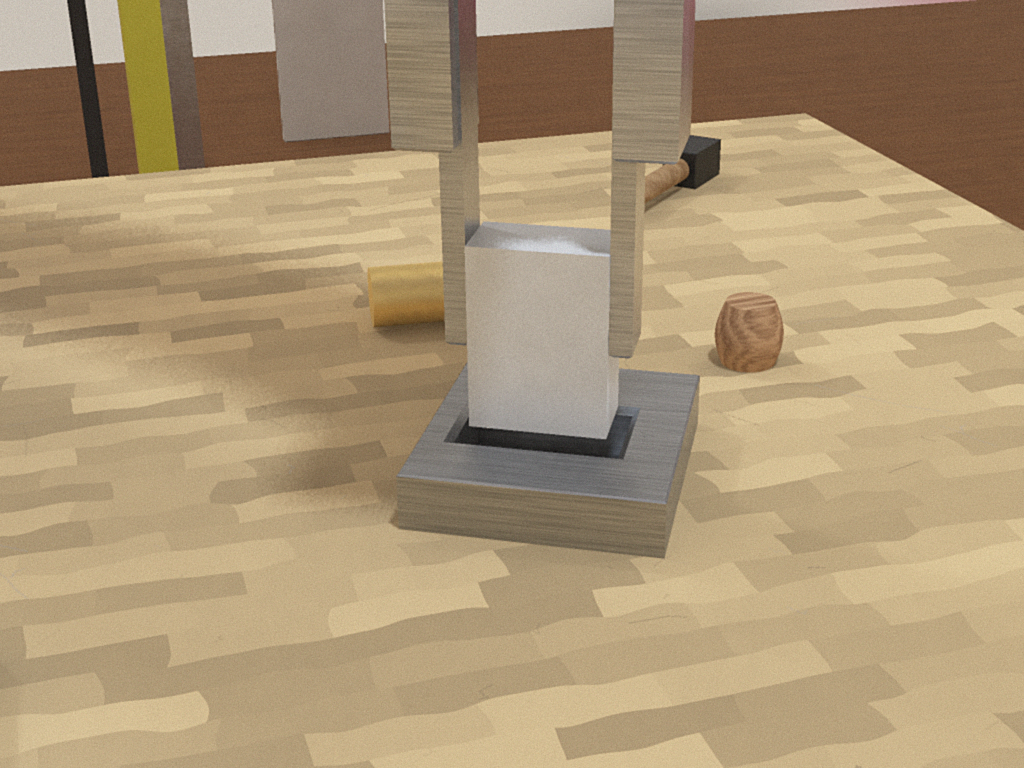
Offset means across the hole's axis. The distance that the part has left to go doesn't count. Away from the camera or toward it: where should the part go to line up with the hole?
Toward it
